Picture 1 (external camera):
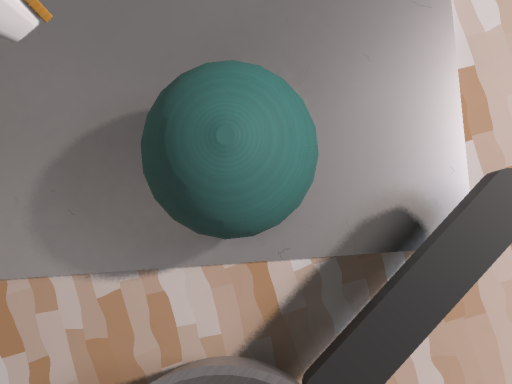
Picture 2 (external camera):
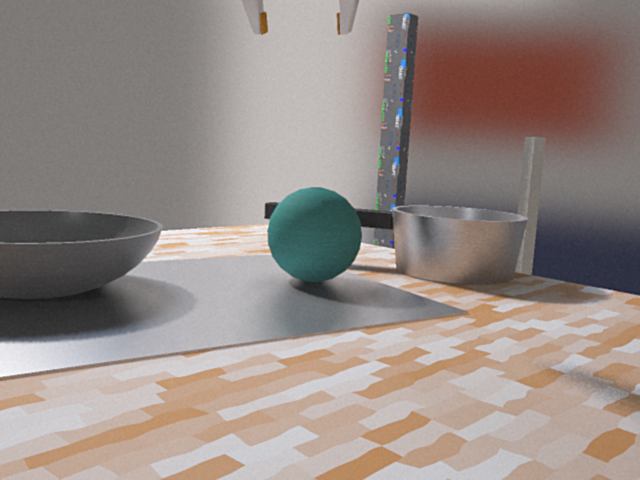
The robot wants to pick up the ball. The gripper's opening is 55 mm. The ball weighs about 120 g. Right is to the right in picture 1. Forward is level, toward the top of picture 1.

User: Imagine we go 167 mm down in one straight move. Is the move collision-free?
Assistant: No
